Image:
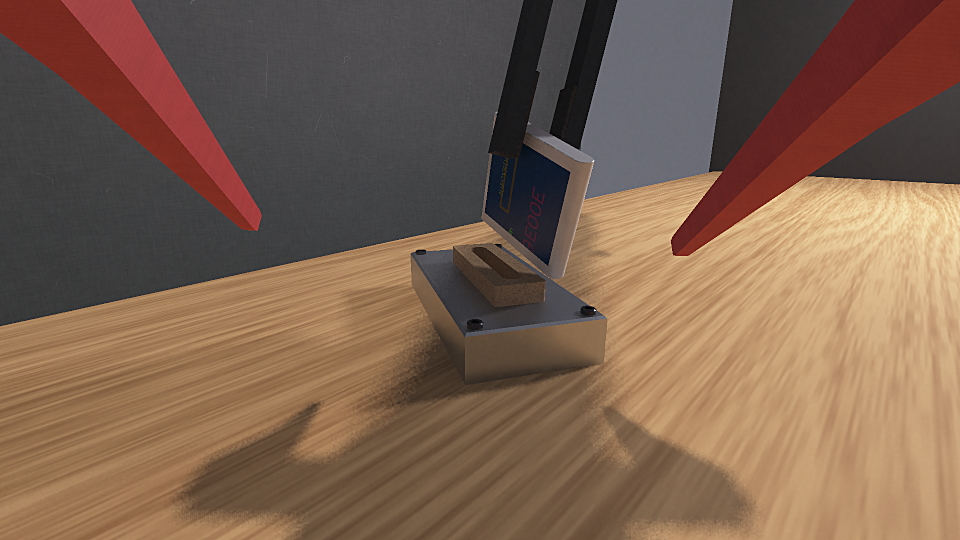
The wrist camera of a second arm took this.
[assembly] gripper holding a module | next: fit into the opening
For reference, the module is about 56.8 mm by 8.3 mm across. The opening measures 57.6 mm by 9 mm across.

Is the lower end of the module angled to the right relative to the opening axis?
No

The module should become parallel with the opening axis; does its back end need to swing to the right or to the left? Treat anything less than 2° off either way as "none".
Left

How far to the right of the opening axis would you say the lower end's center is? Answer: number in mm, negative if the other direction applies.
12.1

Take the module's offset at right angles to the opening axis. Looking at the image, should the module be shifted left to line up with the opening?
Yes

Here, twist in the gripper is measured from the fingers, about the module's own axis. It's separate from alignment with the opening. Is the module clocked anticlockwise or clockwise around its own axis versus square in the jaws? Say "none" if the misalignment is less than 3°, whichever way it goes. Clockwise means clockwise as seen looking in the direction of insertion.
Anticlockwise

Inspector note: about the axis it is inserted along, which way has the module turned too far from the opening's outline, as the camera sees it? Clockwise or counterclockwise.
counterclockwise

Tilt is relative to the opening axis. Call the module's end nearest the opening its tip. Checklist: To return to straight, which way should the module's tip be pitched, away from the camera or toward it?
The tip should be pitched 18.8° toward the camera.

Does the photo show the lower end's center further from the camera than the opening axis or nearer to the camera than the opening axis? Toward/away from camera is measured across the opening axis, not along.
Nearer

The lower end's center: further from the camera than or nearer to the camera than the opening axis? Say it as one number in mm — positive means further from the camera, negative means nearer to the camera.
-5.1
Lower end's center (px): (519, 244)
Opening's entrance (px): (493, 261)
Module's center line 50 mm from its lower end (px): (539, 139)
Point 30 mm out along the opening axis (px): (494, 198)
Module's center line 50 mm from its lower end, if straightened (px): (522, 131)
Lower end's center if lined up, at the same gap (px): (493, 241)
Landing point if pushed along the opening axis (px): (519, 264)
